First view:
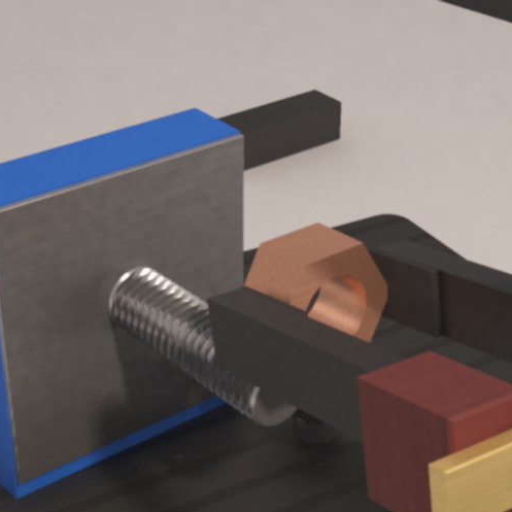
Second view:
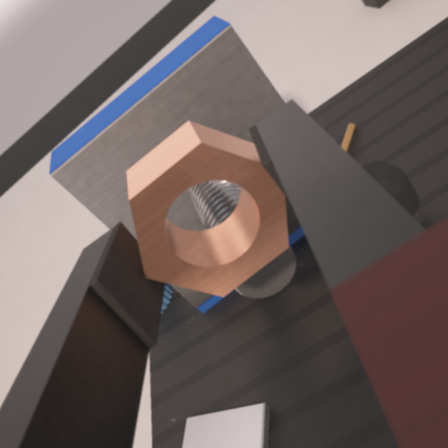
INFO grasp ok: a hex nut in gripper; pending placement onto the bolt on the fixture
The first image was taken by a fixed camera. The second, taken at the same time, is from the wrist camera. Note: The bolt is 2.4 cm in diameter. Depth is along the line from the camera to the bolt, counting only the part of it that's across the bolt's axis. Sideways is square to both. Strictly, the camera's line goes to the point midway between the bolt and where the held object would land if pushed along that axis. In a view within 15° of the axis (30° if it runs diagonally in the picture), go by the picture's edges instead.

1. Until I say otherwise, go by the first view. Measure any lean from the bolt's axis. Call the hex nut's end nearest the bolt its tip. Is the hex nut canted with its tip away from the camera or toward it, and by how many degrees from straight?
Tip away from the camera, 4°
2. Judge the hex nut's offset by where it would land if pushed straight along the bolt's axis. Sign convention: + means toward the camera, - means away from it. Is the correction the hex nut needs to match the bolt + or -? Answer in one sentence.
The correction is -.
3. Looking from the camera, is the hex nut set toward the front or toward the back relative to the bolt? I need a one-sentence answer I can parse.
It is set toward the front.
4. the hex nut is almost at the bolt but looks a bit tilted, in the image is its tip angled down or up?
its tip is angled down.
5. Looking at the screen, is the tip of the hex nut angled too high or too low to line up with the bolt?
Too low
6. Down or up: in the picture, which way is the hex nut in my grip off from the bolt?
up
